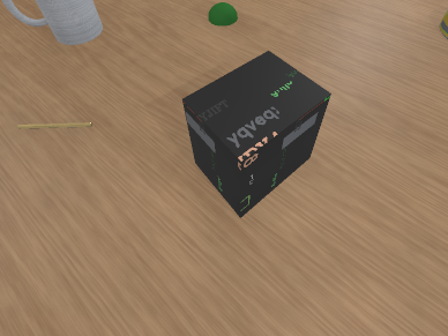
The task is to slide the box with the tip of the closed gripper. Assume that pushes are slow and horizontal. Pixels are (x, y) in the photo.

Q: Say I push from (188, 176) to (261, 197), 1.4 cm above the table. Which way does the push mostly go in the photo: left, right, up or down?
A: right

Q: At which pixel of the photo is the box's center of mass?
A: (254, 132)

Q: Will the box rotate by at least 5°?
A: Yes
